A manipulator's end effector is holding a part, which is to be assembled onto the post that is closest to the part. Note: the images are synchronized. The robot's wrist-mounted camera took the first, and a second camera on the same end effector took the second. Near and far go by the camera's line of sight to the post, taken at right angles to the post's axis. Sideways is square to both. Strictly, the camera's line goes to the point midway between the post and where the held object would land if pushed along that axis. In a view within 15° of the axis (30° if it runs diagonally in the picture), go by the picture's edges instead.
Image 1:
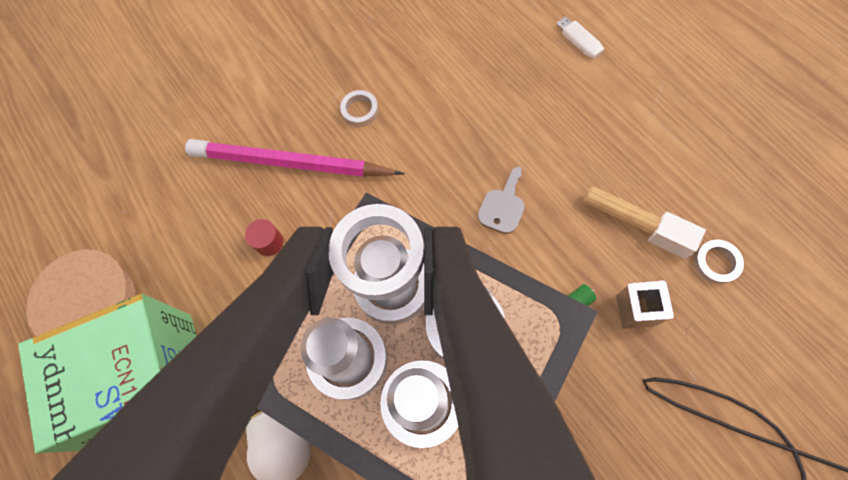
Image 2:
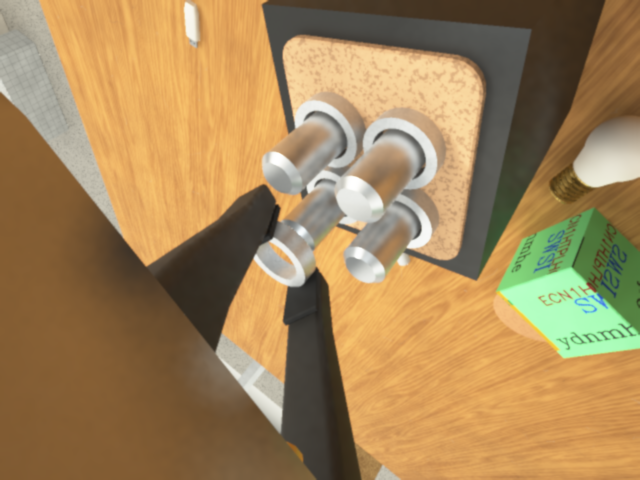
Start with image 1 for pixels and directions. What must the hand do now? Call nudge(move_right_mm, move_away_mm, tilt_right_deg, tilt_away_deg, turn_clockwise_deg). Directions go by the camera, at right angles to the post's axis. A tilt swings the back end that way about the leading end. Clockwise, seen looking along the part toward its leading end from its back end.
nudge(0.0, 0.3, 0, 0, 0)
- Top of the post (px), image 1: (380, 258)
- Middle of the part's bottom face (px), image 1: (379, 255)
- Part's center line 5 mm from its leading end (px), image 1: (376, 249)
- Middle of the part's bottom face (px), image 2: (286, 247)
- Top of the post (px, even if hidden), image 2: (292, 240)
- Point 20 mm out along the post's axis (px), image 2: (251, 285)
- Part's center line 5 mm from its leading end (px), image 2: (276, 257)
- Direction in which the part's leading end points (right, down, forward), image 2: [0.56, -0.64, 0.53]
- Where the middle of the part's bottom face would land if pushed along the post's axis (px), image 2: (293, 240)
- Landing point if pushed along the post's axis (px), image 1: (380, 259)
